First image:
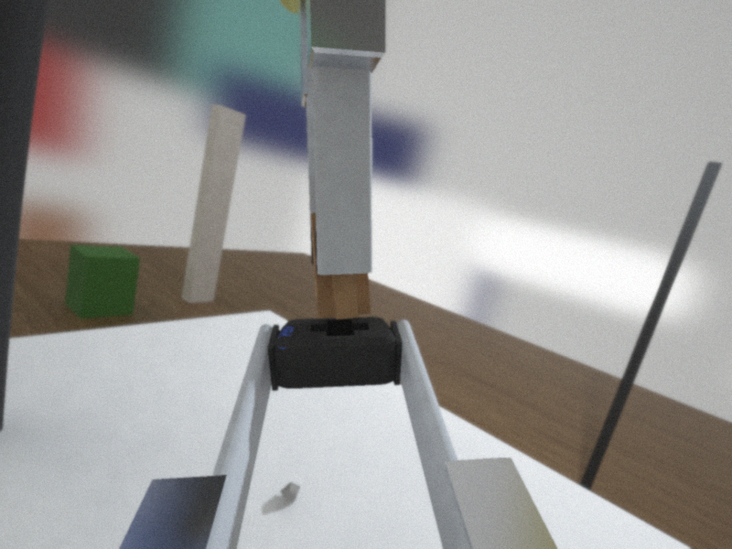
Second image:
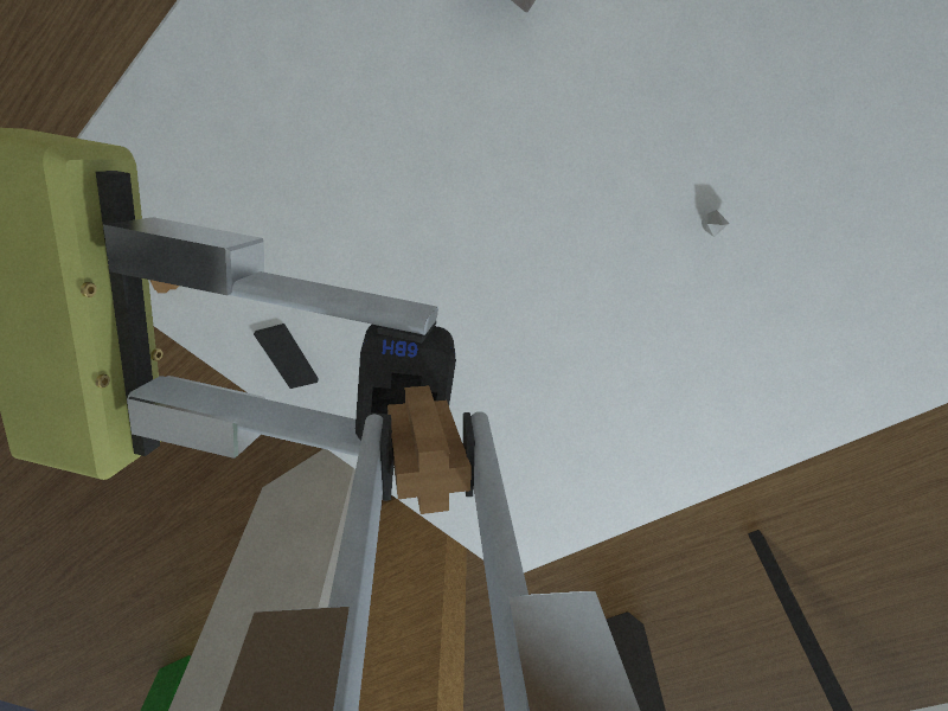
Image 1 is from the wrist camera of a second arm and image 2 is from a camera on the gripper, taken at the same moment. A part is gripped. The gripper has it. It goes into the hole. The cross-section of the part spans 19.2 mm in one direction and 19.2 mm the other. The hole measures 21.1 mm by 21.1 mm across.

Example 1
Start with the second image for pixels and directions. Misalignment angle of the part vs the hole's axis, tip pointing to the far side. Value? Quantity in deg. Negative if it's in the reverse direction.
2
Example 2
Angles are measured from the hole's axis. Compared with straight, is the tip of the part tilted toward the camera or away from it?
The tip is tilted 2° away from the camera.
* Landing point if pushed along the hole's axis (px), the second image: [417, 408]
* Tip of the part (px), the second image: [417, 413]
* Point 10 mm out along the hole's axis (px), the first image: [339, 300]
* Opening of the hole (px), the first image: [339, 327]
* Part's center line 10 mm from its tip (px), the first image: [341, 288]
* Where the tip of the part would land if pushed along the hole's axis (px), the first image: [343, 323]
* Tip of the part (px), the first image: [343, 314]
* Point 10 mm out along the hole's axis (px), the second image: [402, 418]
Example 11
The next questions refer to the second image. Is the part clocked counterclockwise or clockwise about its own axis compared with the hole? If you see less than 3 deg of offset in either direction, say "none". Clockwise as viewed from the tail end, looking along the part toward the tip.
Counterclockwise
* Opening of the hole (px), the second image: [403, 402]
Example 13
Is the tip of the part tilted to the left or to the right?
The tip is tilted to the left.
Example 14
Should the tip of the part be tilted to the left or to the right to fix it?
The tip should be tilted to the right.
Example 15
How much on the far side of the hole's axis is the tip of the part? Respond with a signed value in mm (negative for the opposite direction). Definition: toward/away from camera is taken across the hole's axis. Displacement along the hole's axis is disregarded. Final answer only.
1.9
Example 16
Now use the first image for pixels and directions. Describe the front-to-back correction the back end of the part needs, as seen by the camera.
Leaning toward the camera
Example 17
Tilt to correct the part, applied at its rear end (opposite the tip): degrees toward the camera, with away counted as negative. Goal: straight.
7°
